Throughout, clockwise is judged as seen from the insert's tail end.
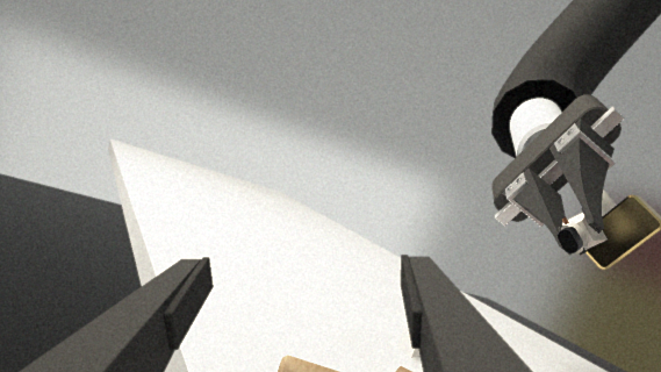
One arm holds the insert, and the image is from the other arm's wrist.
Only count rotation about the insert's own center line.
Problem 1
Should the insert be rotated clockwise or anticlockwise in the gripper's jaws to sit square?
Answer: clockwise
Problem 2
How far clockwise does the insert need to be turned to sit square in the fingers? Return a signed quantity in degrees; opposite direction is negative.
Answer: 13
